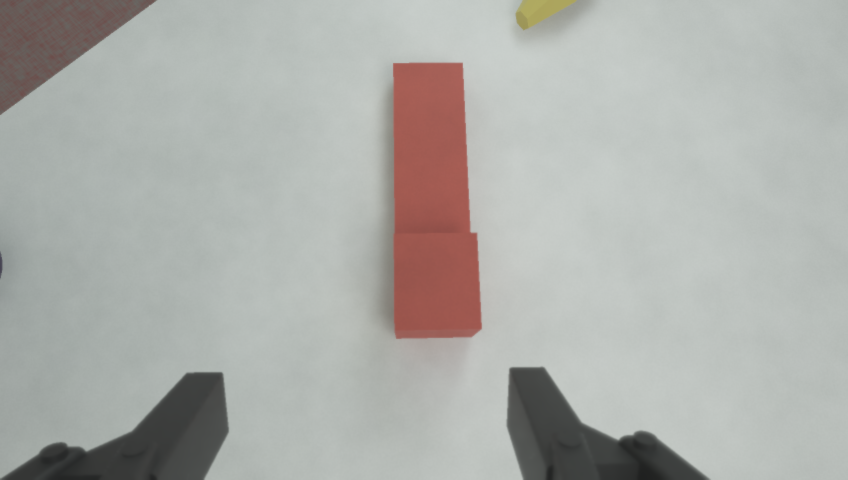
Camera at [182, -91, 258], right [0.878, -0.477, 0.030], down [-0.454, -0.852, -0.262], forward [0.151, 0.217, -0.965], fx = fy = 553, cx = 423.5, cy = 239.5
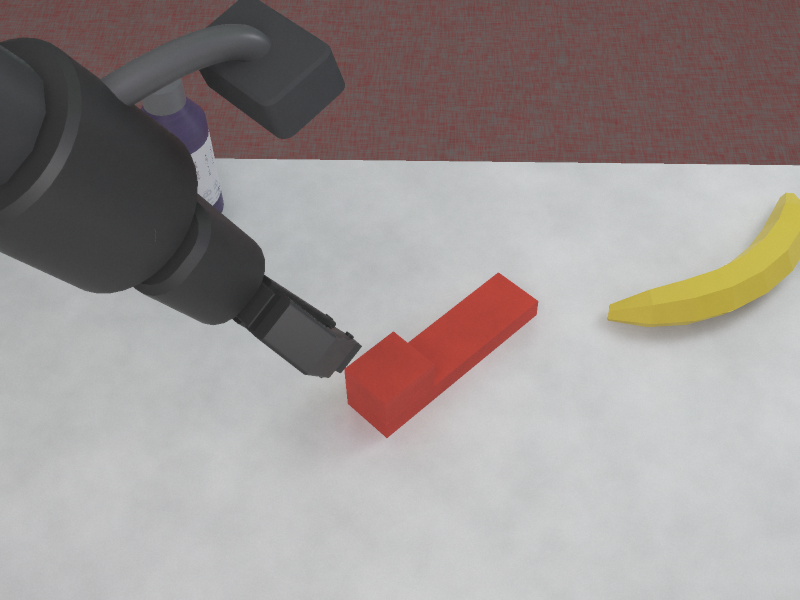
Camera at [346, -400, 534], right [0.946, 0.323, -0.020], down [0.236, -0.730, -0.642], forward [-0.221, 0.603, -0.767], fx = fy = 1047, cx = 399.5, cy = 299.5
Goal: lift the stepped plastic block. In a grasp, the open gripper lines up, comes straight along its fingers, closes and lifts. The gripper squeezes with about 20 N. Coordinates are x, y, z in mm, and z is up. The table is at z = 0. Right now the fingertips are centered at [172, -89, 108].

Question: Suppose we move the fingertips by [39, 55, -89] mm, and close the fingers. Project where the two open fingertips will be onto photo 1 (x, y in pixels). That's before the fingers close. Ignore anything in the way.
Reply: [321, 242] and [484, 240]

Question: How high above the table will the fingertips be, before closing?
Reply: 19 mm

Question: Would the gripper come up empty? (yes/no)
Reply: no

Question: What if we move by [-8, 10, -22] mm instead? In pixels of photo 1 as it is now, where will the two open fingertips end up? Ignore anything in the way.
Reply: [212, 384] and [456, 380]

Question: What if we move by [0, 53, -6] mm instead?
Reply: [159, 235] and [412, 233]

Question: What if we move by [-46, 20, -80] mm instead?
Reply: [161, 411] and [348, 407]

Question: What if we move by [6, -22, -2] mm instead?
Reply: [287, 471] and [572, 465]

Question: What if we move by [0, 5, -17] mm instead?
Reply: [237, 386] and [489, 382]

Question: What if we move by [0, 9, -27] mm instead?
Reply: [241, 373] and [477, 369]

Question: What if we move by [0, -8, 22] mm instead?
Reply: [209, 438] and [543, 432]

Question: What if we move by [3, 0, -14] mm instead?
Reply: [250, 397] and [506, 393]
